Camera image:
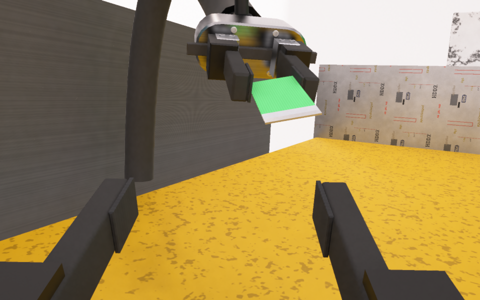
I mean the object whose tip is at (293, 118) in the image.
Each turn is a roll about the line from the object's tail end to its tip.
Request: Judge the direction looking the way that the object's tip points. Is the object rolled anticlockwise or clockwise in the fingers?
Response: clockwise
